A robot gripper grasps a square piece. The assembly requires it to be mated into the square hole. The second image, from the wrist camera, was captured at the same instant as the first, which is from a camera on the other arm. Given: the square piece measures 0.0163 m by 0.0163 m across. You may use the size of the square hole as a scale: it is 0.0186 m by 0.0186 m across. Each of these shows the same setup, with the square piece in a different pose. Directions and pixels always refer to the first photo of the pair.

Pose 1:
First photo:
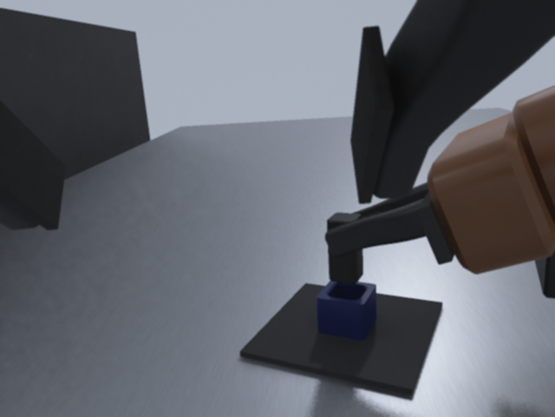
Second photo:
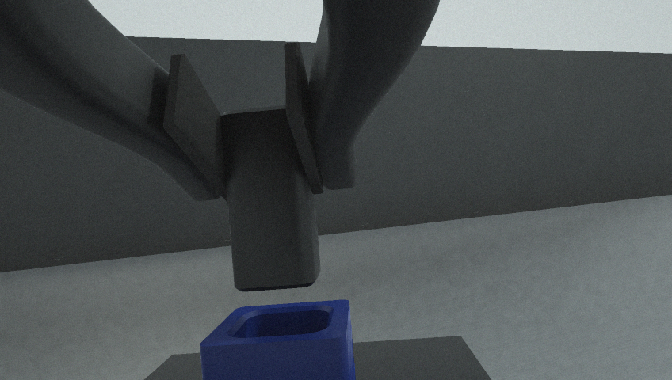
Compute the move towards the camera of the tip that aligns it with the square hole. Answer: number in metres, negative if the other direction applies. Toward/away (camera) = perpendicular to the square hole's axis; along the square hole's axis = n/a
0.000
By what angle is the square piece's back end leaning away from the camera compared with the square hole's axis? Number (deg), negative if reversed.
0
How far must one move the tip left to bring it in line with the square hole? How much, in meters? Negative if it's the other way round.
0.000
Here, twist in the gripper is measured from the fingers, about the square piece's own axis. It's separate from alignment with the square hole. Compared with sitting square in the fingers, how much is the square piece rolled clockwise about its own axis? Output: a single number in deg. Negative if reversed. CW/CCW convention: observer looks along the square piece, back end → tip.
0
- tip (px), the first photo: [346, 277]
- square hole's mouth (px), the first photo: [346, 290]
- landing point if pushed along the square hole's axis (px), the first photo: [346, 290]
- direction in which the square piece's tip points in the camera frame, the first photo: [0.07, 0.96, 0.27]

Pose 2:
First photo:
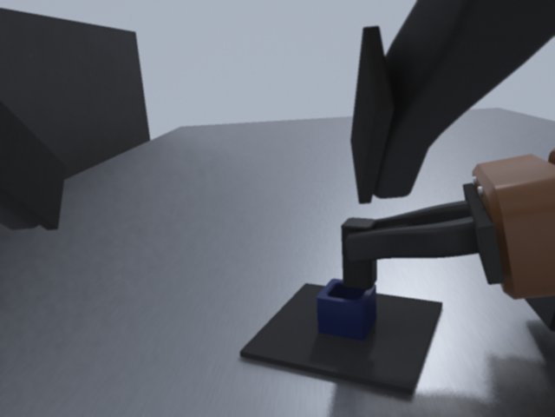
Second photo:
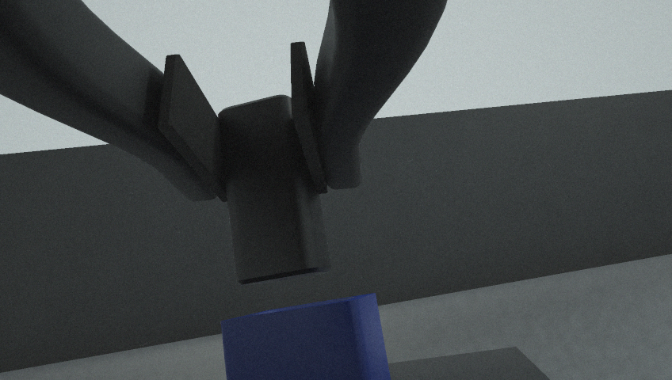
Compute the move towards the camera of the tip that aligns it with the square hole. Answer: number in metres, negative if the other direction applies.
-0.003
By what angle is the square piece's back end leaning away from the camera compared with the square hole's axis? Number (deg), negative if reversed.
0
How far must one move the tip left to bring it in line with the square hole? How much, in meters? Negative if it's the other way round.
0.007
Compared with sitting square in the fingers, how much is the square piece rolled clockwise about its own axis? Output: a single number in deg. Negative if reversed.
8
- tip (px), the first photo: [360, 283]
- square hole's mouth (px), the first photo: [346, 290]
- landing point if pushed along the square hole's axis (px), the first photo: [360, 293]
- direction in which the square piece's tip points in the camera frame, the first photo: [0.07, 0.96, 0.27]

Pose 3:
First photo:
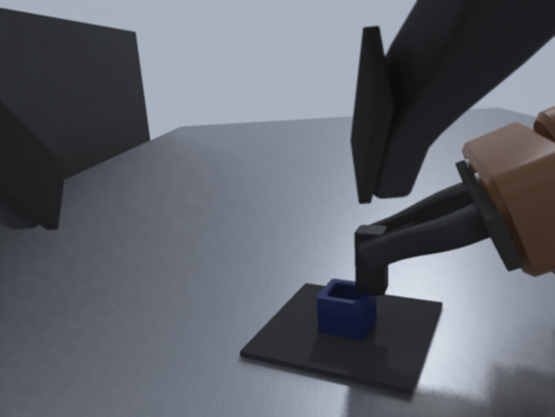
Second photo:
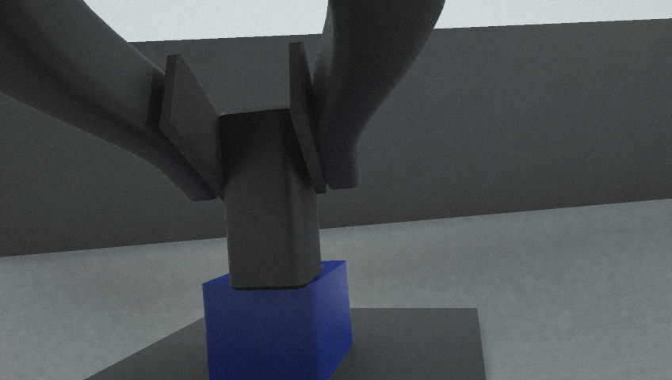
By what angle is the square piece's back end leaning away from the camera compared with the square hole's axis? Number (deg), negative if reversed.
1
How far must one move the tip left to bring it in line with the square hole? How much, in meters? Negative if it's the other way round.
0.014
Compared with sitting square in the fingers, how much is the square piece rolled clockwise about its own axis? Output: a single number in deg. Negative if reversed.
9
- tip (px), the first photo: [372, 289]
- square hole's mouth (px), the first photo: [346, 290]
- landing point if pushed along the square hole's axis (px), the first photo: [372, 289]
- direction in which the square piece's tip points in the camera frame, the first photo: [0.06, 0.96, 0.26]

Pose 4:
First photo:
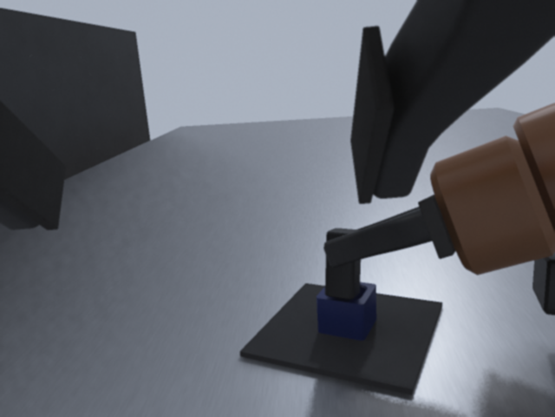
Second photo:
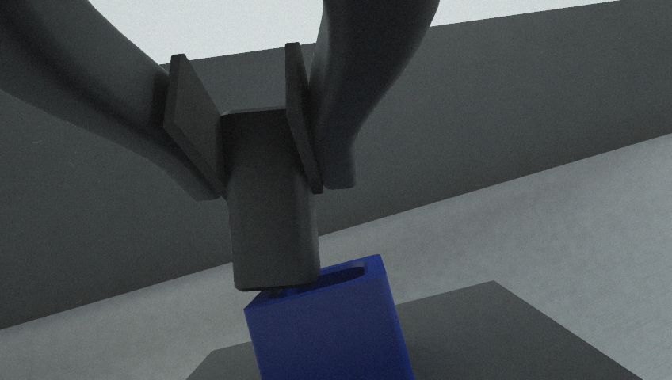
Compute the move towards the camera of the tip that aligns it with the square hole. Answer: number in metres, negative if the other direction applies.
-0.008
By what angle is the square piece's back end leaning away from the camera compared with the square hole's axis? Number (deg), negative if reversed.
10
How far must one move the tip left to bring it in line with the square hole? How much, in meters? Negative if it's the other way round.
-0.002
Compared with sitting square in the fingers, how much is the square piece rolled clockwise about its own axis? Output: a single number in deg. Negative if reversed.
0
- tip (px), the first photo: [342, 294]
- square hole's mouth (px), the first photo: [346, 290]
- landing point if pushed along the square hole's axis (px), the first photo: [342, 297]
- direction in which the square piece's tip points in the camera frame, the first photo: [-0.01, 0.99, 0.12]

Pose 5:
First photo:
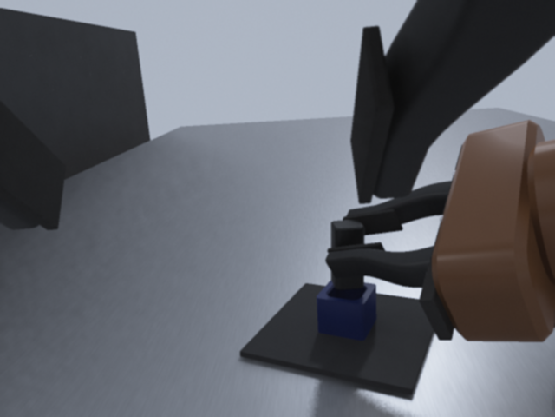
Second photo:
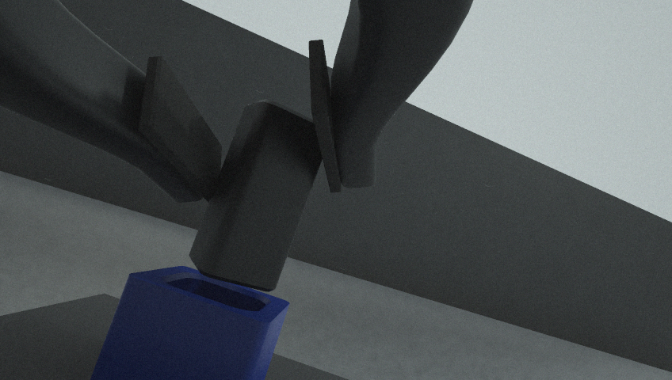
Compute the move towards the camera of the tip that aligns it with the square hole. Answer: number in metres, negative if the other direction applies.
0.001
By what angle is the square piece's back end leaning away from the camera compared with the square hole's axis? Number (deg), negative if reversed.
1
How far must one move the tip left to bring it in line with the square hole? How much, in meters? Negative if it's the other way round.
0.000
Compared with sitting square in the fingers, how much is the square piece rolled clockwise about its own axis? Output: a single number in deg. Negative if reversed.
-32
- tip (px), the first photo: [347, 284]
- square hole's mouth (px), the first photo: [346, 290]
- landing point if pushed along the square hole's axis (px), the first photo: [347, 289]
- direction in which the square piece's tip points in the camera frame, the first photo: [0.03, 0.96, 0.26]

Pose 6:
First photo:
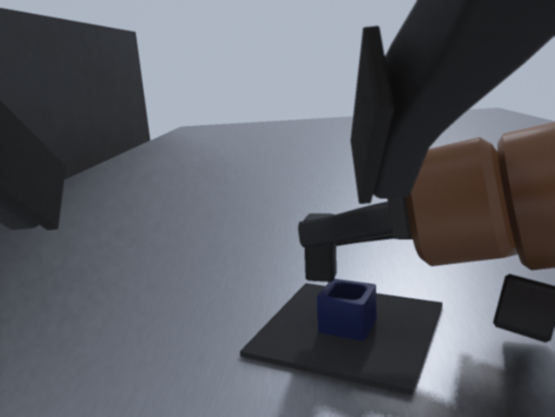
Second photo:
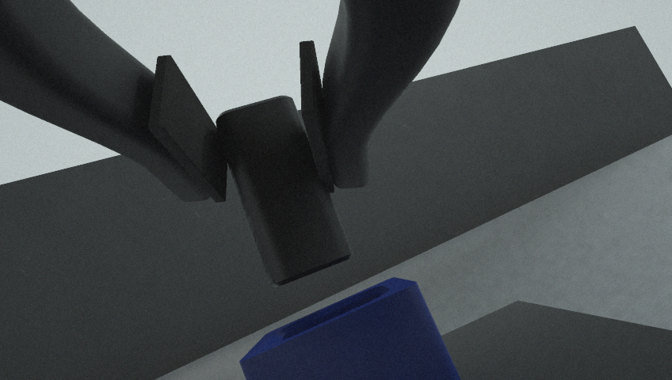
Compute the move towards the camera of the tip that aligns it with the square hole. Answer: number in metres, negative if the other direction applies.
0.004
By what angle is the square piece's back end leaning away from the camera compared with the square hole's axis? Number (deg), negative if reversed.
2
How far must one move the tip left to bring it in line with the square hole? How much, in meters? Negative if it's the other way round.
-0.014
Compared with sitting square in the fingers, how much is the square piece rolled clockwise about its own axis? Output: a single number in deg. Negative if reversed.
-15
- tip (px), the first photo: [321, 276]
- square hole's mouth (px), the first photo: [346, 290]
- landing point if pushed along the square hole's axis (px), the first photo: [321, 288]
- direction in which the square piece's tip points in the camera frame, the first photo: [0.05, 0.97, 0.24]
